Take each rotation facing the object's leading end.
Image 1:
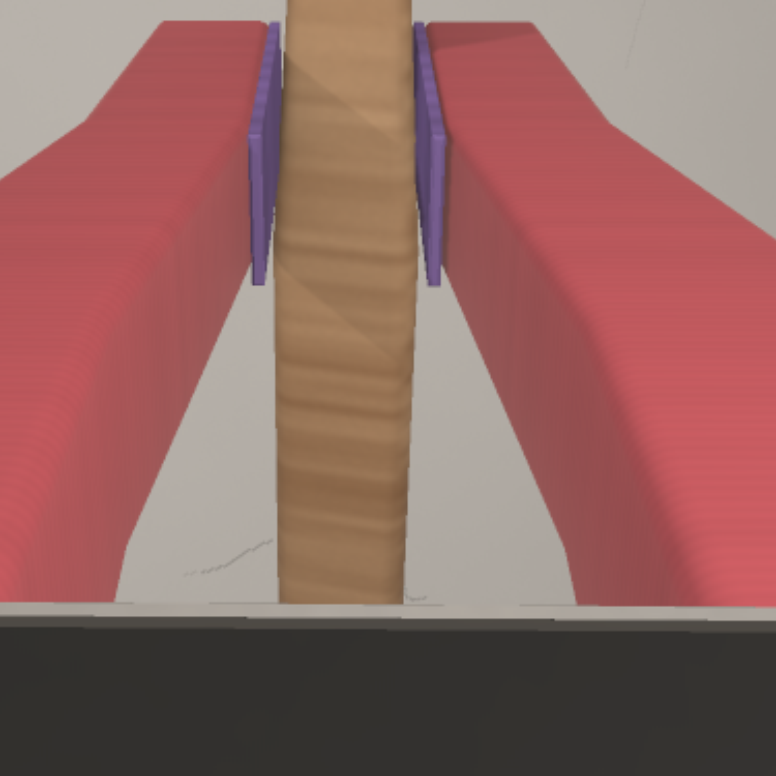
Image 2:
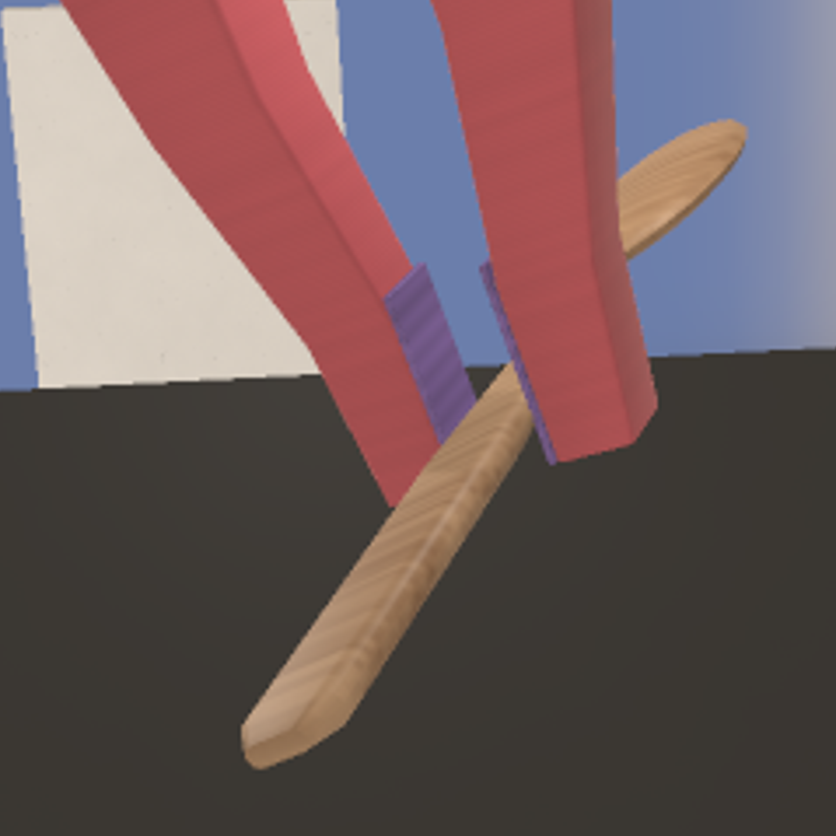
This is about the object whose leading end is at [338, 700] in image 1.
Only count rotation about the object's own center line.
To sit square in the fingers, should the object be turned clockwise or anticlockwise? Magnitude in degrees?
10° clockwise
